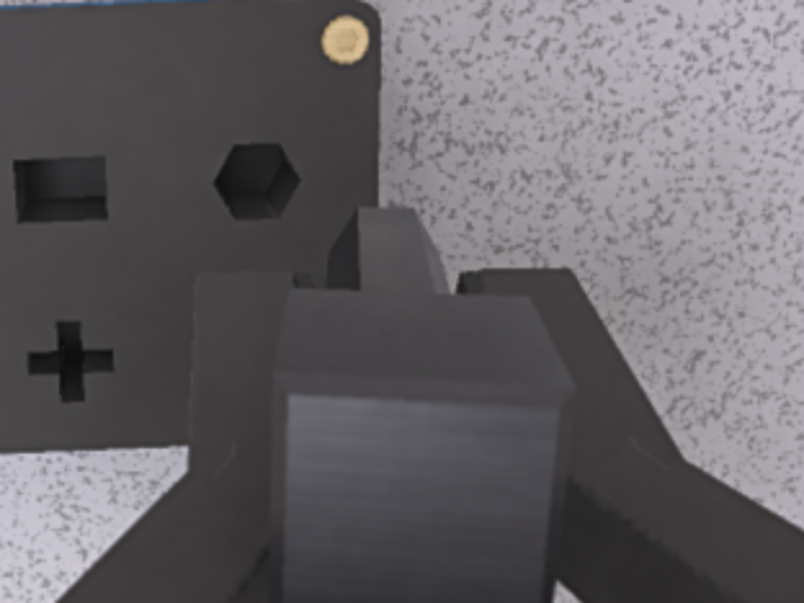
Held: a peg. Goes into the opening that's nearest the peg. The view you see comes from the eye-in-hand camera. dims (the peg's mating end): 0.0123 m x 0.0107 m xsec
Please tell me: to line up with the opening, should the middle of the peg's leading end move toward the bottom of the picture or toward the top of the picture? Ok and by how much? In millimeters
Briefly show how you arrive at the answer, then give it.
Tip at (383, 252), opening at (256, 181)
Gap along the axis ≈ 44.6 mm
Pushed straight in, it lands at (318, 180)
Its miss has a component of 1.2 px toward the top of the picture
Scale that way ≈ 6.63 px/mm
Offset = 1.2 / 6.63 = 0.2 mm
=> 0.2 mm down
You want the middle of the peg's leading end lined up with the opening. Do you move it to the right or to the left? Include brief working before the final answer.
Tip at (383, 252), opening at (256, 181)
Gap along the axis ≈ 44.6 mm
Pushed straight in, it lands at (318, 180)
Its miss has a component of 61.3 px to the right
Scale that way ≈ 6.69 px/mm
Offset = 61.3 / 6.69 = 9.2 mm
=> left
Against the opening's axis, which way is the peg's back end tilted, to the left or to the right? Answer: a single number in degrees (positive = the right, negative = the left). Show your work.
Tip at (383, 252)
50 mm back along its center line: (402, 416)
If it were straight, that would be at (535, 417)
The difference has a component of 129.1 px to the left
At about 13.7 px/mm, that's 129.1 / 13.7 = 9.4 mm
Its back end leans asin(9.4 / 50) = 11° that way, so its tip points to the right
=> -11
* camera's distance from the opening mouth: 17.8 cm
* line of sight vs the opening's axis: 12 degrees
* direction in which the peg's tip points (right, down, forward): [0.18, -0.28, 0.94]
